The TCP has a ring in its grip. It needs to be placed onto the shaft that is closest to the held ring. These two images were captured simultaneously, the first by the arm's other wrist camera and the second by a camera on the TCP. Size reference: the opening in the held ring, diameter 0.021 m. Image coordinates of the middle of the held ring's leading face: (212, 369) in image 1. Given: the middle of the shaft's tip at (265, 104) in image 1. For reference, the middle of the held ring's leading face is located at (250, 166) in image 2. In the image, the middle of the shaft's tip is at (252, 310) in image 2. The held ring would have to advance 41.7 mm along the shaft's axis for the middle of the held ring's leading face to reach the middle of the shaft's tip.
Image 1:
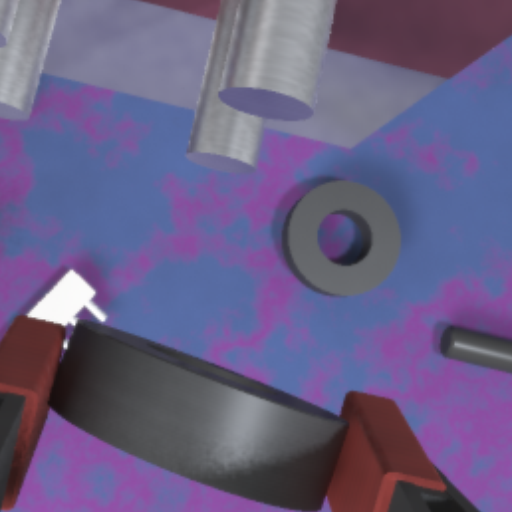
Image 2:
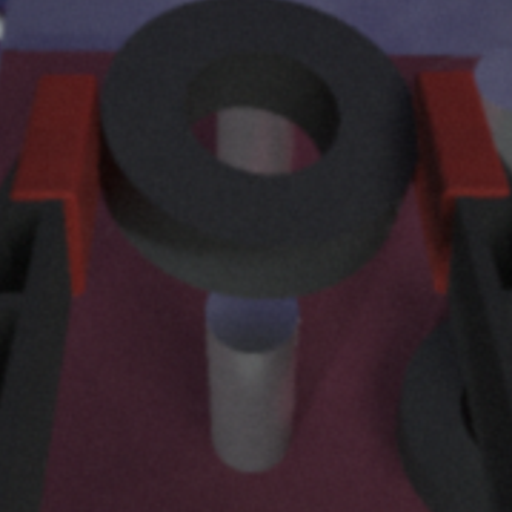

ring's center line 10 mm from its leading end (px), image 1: (188, 434)
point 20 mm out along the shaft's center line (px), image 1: (239, 227)
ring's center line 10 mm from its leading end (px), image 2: (260, 120)
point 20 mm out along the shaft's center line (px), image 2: (252, 247)
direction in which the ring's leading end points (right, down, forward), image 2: [-0.12, 0.69, 0.71]
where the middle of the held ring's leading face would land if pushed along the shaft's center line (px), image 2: (249, 310)
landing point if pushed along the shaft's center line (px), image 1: (268, 105)
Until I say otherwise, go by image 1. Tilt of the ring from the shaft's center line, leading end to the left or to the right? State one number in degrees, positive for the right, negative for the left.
8
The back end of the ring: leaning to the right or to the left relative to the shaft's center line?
left
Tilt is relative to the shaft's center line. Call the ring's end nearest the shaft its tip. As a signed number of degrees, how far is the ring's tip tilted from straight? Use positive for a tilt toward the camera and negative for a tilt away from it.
+2°
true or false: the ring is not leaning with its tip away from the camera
true
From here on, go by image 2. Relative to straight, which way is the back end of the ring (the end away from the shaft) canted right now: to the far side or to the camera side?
Far side
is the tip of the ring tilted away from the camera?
no
